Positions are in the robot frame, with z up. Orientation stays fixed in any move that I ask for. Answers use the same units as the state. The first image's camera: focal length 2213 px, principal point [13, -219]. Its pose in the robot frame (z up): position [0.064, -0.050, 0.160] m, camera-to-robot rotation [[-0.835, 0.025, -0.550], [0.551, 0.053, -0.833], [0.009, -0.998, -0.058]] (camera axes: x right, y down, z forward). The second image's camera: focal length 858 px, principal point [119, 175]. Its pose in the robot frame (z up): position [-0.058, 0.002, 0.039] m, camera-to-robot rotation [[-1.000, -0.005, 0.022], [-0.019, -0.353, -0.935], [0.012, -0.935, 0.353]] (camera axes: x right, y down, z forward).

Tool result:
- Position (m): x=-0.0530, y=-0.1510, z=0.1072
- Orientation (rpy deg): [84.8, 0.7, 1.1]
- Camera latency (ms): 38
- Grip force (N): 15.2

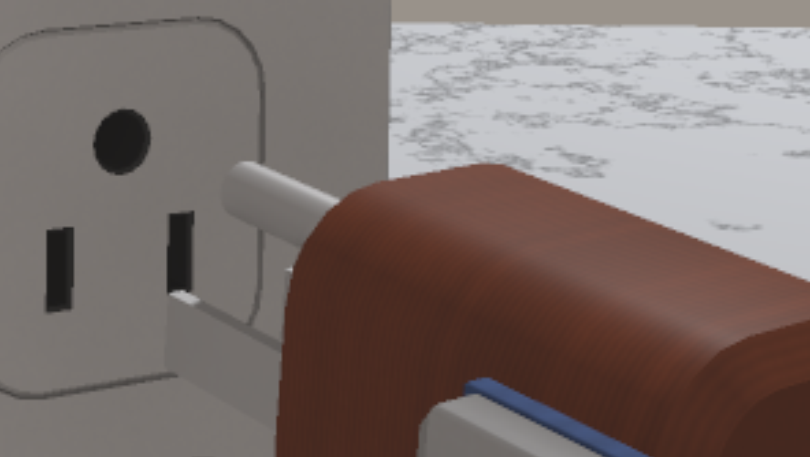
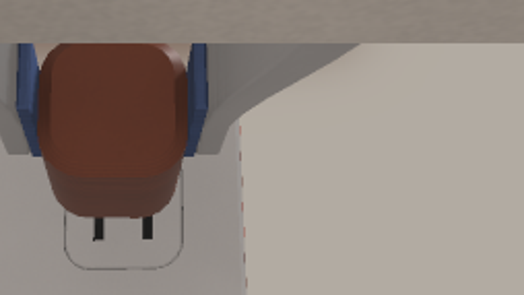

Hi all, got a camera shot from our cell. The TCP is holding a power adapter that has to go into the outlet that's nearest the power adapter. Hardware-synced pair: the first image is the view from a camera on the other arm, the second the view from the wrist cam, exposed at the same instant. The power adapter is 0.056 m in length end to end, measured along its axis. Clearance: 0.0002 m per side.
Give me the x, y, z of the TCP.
x=-0.0530, y=-0.1510, z=0.1072

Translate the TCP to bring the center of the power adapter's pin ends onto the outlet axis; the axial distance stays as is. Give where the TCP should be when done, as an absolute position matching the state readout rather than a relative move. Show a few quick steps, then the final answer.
Now at x=-0.0530, y=-0.1510, z=0.1072
Move by x=0.0000, y=0.0000, z=-0.0001
x: -0.0530 + 0.0000 = -0.0530
y: -0.1510 + 0.0000 = -0.1510
z: 0.1072 - 0.0001 = 0.1071
Final answer: x=-0.0530, y=-0.1510, z=0.1071
